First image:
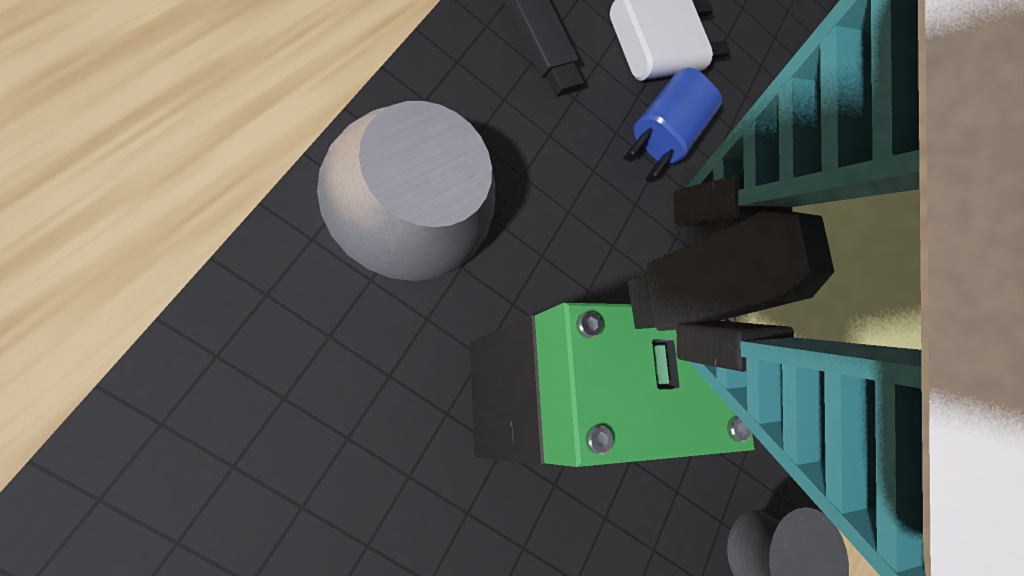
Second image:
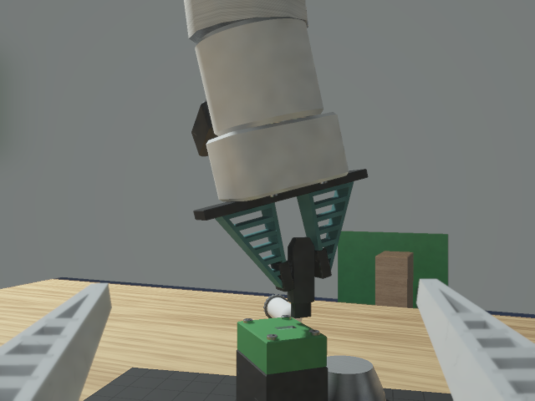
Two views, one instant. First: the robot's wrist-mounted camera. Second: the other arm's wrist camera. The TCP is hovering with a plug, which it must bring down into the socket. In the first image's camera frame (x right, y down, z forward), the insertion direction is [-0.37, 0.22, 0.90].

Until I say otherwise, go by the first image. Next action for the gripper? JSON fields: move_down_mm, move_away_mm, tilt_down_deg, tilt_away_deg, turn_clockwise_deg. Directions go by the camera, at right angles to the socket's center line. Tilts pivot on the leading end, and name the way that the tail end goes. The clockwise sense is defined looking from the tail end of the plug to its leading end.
{"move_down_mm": 15.3, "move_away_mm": 4.9, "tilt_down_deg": 0, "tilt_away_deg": 0, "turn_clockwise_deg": 3}
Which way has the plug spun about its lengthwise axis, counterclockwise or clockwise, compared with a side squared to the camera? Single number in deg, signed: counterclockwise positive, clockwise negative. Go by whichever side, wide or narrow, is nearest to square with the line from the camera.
-14
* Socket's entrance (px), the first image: x=665, y=363
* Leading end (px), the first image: x=641, y=304
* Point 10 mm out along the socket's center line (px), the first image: x=692, y=359
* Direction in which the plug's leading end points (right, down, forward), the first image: [-0.37, 0.22, 0.90]
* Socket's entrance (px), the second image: x=285, y=327
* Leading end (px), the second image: x=300, y=316
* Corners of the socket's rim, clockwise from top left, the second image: x=274, y=327, x=292, y=325, x=297, y=328, x=278, y=329
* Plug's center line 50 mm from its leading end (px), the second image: x=301, y=237
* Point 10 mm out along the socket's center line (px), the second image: x=285, y=311
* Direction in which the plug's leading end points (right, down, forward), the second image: [0.00, 1.00, 0.01]
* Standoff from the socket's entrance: 3.7 mm
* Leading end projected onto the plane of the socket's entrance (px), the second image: x=300, y=322
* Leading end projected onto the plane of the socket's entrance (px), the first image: x=632, y=307
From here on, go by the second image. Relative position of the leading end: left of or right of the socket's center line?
Right
